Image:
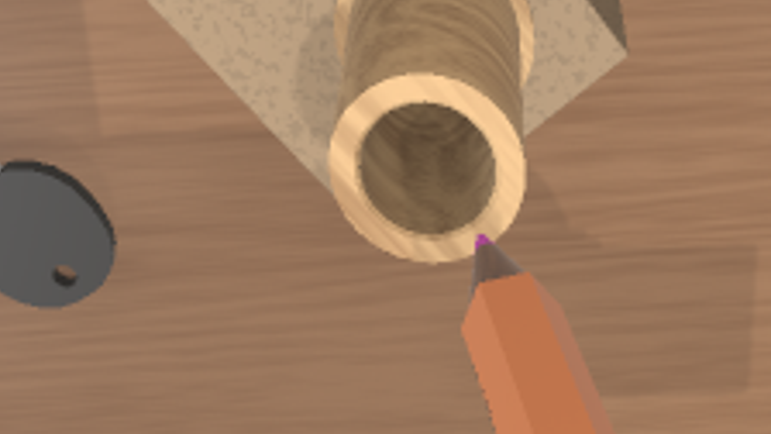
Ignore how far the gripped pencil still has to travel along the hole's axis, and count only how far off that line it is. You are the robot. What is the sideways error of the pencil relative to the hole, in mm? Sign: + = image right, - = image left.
+6 mm
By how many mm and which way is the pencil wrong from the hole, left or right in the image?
6 mm right
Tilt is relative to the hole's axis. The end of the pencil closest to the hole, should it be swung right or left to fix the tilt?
It should be swung right.
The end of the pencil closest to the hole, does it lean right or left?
It leans left.
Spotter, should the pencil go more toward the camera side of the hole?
No
